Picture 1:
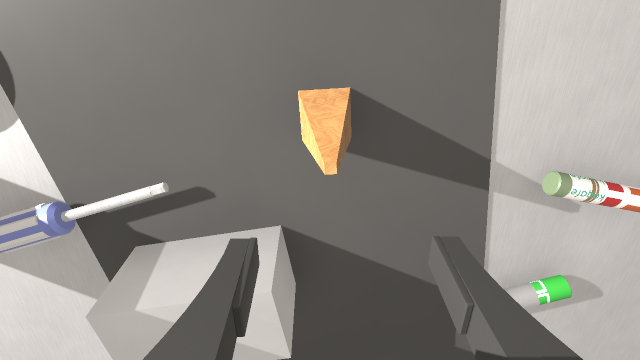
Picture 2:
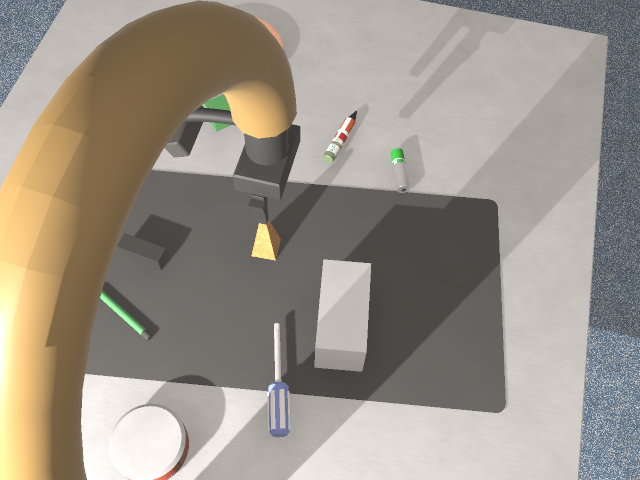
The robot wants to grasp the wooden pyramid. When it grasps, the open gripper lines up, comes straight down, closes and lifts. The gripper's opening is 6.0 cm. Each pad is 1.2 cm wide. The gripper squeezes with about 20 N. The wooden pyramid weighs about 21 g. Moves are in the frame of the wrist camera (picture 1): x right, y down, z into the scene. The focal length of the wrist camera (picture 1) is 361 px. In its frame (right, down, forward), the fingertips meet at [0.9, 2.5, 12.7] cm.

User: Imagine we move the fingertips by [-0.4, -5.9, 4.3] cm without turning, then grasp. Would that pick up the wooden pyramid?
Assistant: No.
